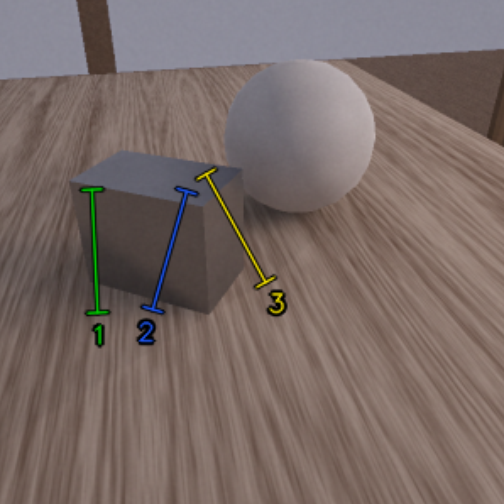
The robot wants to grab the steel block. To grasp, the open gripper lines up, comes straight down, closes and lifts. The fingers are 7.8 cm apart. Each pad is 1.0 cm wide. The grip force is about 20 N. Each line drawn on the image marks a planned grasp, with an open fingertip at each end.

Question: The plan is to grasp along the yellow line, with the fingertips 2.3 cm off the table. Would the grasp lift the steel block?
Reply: No
